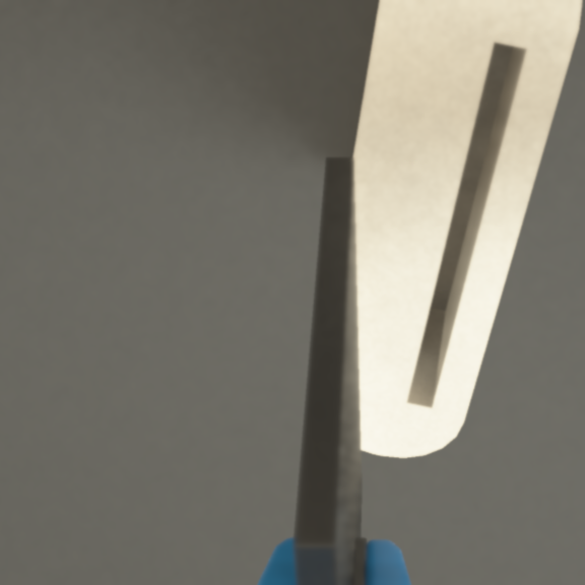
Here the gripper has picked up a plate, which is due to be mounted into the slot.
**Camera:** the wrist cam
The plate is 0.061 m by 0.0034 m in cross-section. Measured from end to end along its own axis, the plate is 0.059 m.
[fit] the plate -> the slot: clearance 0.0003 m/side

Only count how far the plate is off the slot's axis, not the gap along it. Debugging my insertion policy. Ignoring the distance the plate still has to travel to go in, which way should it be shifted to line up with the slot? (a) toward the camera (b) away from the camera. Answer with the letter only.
a
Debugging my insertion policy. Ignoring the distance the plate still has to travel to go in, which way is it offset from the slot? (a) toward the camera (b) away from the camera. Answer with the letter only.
b
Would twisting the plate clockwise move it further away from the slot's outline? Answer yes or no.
No
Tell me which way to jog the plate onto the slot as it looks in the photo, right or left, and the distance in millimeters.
Right, 12.8 millimeters
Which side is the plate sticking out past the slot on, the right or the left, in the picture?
left
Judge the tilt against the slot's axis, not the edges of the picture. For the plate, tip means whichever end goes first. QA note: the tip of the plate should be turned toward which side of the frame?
Right
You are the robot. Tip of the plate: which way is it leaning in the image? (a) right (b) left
b
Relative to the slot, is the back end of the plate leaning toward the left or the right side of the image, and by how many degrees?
Toward the right side, 7 degrees
